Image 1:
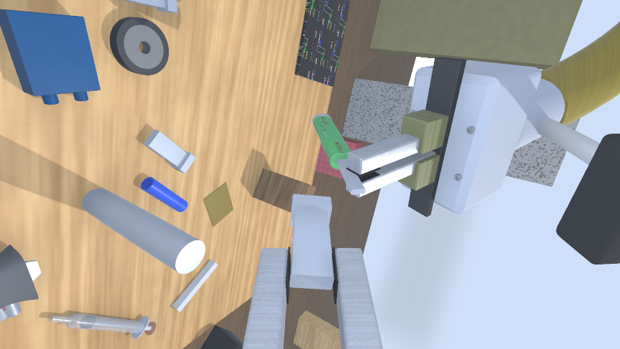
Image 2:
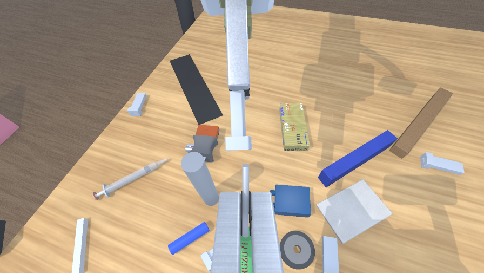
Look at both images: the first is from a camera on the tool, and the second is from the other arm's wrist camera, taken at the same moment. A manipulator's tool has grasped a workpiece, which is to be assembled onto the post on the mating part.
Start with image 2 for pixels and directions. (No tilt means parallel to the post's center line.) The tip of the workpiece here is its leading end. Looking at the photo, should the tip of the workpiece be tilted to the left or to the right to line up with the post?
To the left.

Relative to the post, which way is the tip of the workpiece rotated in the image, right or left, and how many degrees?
Right, 2 degrees

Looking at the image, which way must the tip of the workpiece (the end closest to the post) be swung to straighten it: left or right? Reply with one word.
left

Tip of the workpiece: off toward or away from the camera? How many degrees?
Toward, 7°

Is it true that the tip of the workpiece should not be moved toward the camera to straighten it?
Yes

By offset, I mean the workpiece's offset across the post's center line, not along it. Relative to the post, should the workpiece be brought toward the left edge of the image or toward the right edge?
It should be brought toward the right edge.

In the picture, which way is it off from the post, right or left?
left

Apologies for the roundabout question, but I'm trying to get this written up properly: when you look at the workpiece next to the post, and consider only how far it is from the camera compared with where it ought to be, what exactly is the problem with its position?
It's too far from the camera
